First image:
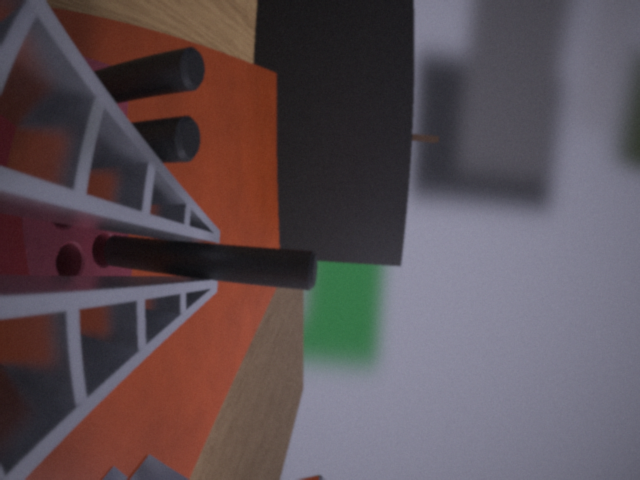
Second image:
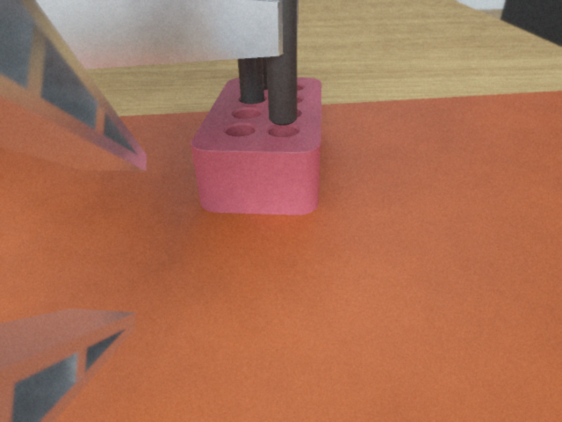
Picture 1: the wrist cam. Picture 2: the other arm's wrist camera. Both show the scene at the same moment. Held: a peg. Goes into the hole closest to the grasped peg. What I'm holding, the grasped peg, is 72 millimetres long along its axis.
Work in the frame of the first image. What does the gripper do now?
It's lined up and straight, so push it straight in.
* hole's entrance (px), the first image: (104, 249)
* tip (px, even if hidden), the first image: (112, 250)
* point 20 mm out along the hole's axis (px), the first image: (145, 254)
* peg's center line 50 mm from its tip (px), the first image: (239, 264)
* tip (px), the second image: (283, 120)
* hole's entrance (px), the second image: (283, 129)
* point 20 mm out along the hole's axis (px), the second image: (282, 78)
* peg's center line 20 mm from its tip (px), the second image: (281, 67)
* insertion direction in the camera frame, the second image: [0.02, 0.82, 0.58]
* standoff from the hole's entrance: 4 mm
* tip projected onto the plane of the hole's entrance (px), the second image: (283, 130)
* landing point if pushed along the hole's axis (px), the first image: (104, 249)

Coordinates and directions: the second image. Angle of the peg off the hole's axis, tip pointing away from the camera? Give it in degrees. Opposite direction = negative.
0
